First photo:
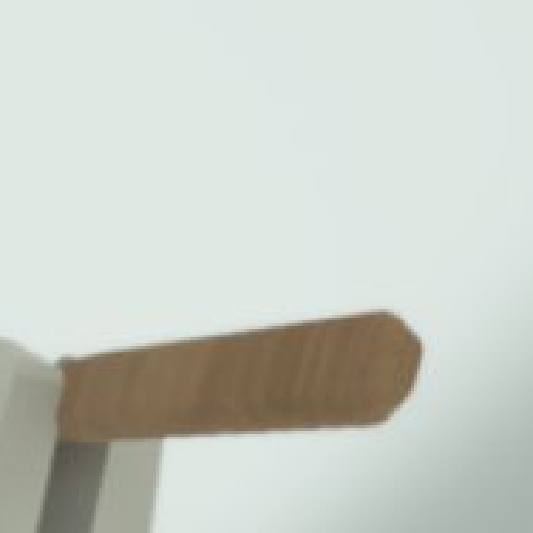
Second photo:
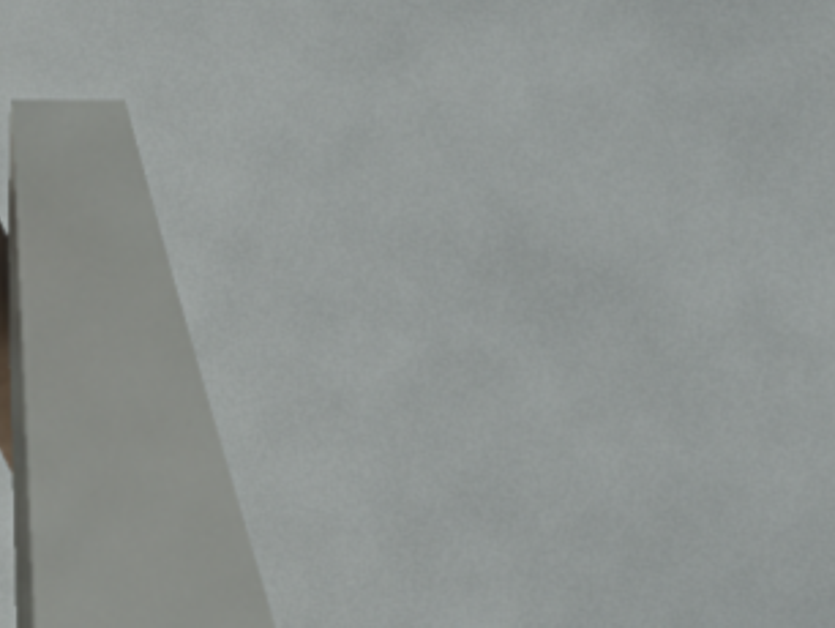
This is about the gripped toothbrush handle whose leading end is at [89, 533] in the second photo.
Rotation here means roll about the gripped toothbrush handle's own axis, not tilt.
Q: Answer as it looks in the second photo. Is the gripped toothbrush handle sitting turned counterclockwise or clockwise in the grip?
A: counterclockwise
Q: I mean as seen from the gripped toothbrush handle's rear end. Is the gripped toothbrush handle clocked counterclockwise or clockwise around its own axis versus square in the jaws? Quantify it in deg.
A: 8° counterclockwise
